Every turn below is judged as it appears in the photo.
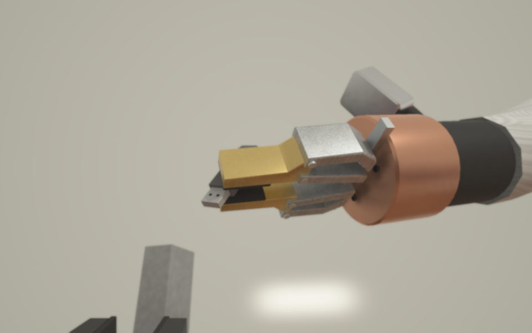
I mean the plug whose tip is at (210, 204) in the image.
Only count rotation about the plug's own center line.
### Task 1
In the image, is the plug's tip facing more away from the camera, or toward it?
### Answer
toward

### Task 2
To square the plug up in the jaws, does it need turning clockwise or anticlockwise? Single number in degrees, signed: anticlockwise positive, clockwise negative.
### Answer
-30

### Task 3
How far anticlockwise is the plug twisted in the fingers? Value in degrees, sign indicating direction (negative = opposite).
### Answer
30
